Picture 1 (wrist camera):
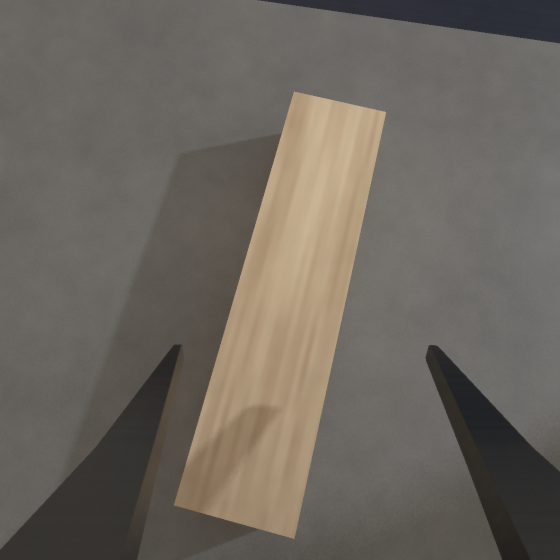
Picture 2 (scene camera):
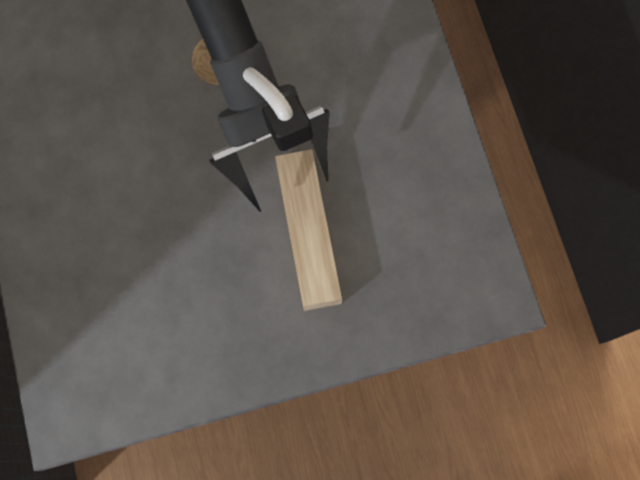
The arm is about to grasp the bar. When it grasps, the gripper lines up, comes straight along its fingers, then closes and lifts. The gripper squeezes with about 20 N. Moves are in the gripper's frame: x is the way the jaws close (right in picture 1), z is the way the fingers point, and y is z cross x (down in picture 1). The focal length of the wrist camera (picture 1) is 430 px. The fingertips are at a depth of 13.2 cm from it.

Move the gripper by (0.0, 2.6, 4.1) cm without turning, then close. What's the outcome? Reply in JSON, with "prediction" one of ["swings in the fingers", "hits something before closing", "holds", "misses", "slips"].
{"prediction": "holds"}
